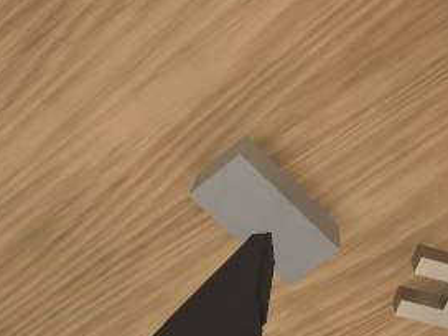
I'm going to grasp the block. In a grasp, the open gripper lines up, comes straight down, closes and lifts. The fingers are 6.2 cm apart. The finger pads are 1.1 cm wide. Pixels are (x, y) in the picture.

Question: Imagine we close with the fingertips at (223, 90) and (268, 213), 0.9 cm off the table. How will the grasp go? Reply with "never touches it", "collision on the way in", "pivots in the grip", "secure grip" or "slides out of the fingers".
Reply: collision on the way in
